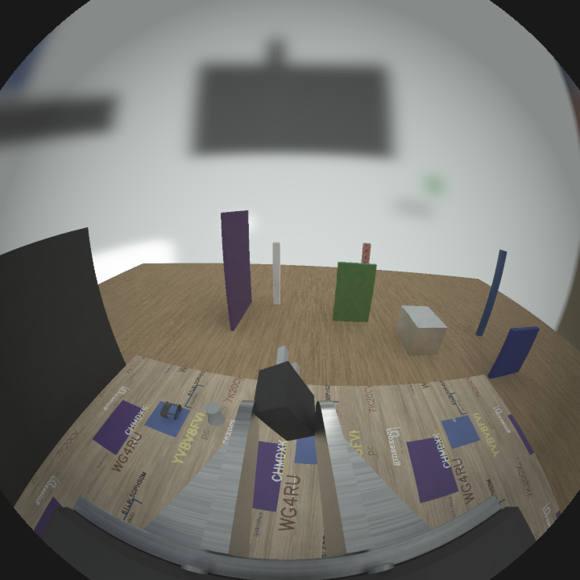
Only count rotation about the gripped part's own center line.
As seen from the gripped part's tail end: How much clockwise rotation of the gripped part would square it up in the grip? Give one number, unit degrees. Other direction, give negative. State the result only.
28
